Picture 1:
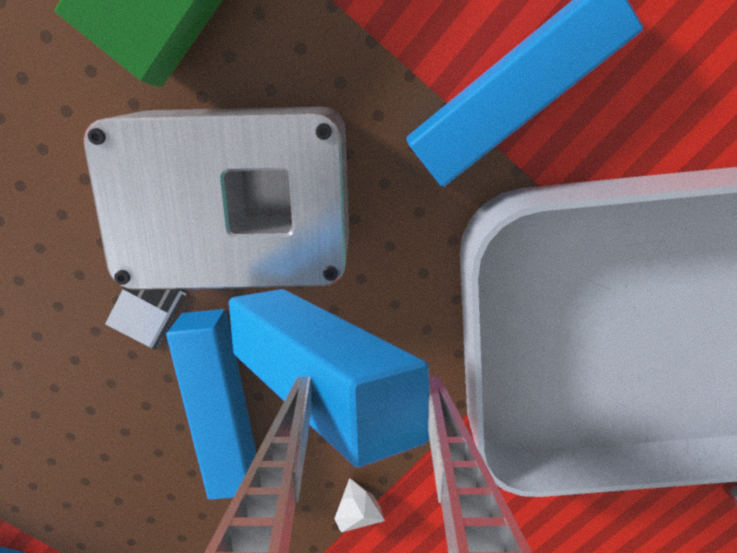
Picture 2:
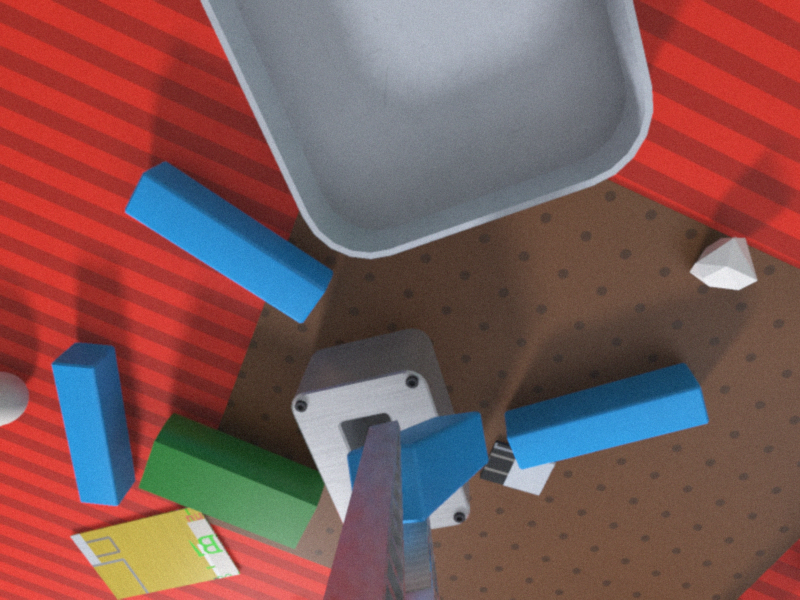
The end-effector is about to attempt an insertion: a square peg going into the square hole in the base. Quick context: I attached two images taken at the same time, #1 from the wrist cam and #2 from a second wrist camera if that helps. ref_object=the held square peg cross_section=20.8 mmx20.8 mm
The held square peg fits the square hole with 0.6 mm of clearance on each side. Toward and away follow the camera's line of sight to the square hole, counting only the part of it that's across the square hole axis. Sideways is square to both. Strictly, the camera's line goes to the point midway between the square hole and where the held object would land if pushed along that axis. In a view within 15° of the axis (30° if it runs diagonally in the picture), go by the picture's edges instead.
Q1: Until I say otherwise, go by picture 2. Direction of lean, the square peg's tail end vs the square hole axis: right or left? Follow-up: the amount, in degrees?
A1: left, 17°
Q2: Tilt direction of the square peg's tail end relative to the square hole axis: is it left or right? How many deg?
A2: left, 17°
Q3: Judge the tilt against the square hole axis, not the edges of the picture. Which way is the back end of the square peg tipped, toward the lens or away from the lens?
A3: Toward the lens
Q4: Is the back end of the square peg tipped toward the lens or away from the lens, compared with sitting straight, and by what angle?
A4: Toward the lens, 27°
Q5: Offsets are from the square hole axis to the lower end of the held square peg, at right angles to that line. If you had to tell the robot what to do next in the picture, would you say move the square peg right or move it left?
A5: I'd say move it left.
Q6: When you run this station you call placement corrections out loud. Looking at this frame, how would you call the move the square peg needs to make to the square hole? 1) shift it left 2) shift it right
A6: 1
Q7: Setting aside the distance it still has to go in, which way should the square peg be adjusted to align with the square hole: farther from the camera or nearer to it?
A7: Farther
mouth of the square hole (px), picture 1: (258, 203)
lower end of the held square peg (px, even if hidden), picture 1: (259, 321)
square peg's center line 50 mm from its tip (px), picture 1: (323, 366)
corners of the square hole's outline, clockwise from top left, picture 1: (222, 171), (287, 170), (292, 233), (229, 235)
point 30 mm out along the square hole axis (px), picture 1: (239, 226)
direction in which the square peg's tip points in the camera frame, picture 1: [-0.51, -0.18, 0.84]
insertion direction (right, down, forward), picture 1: [0.00, -0.35, 0.94]
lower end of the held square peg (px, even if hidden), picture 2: (459, 439)
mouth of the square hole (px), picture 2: (371, 439)
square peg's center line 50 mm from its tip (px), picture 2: (422, 462)
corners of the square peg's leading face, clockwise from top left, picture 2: (433, 419), (478, 413), (486, 461), (441, 466)
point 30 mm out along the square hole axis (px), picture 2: (361, 487)
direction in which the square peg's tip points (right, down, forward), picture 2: [0.33, 0.06, 0.94]
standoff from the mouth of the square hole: 11 mm
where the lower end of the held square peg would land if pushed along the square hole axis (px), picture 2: (459, 422)
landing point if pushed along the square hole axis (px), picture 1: (265, 308)
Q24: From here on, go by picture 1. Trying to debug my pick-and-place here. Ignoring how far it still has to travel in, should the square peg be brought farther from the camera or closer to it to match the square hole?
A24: Closer
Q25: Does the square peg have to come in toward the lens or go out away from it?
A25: in
